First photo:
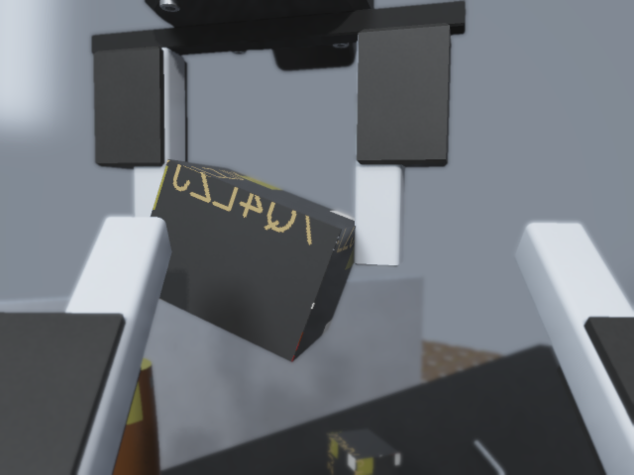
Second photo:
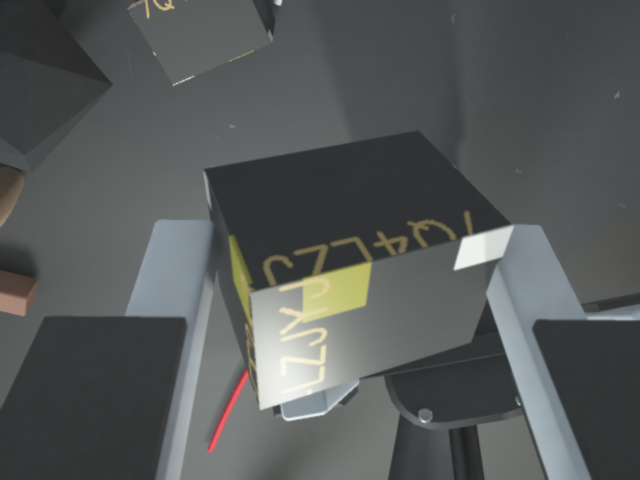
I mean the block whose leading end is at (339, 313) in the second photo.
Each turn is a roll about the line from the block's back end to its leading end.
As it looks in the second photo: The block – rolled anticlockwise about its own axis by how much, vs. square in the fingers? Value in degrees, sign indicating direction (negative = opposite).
20
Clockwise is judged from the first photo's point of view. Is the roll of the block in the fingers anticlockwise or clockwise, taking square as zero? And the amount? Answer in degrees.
clockwise, 20 degrees
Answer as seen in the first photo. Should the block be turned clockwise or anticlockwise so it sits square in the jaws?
anticlockwise
